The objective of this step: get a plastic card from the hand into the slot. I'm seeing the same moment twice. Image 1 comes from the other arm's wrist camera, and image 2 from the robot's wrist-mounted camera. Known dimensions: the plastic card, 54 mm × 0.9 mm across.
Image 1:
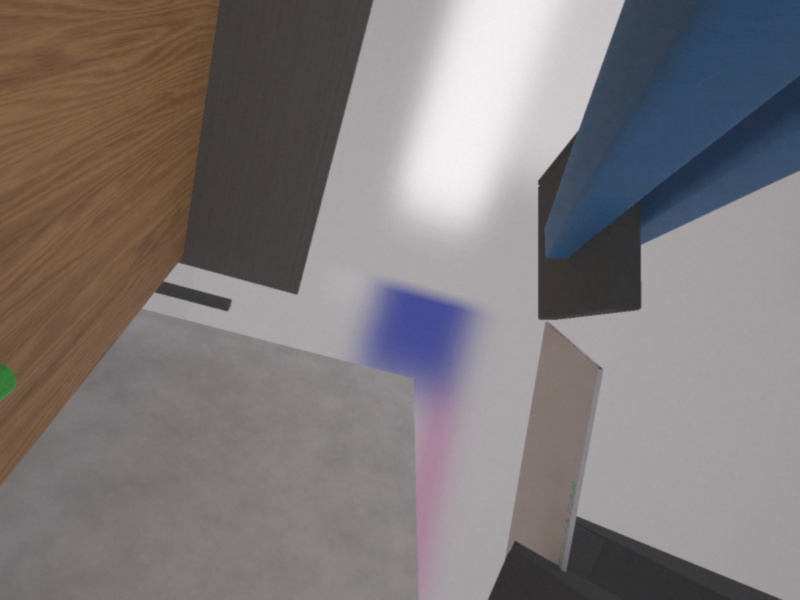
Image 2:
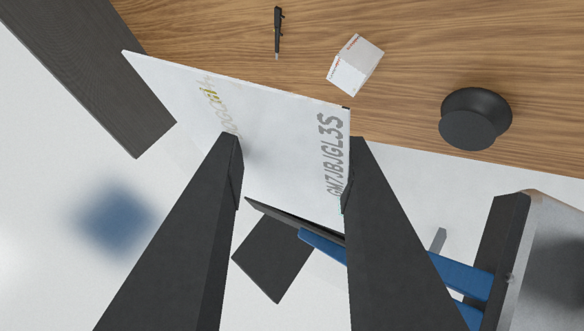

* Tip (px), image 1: (568, 339)
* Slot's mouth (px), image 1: (577, 316)
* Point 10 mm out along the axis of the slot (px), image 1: (578, 363)
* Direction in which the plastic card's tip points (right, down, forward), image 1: [0.13, -0.98, -0.13]
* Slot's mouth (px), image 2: (303, 219)
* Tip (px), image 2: (287, 211)
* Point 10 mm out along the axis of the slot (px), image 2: (303, 217)
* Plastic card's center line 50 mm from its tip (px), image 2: (261, 158)
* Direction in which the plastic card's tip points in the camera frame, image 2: [0.14, 0.44, 0.88]
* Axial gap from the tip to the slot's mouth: 5 mm
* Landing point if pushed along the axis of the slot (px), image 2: (288, 212)
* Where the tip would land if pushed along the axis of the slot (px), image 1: (568, 317)
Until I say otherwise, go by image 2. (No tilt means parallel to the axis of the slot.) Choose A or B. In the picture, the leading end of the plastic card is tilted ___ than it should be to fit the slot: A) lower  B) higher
A
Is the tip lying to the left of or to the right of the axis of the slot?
Left
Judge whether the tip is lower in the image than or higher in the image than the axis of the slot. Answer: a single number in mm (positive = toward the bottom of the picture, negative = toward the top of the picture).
-3
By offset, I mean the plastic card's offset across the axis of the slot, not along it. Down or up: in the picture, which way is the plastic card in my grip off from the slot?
up
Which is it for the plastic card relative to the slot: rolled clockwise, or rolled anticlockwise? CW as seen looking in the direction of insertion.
Anticlockwise
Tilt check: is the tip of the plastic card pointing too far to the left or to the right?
right
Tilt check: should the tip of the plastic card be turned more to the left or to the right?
left
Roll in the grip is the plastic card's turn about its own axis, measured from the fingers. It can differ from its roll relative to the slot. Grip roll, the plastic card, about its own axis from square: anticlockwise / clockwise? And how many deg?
Clockwise, 22°
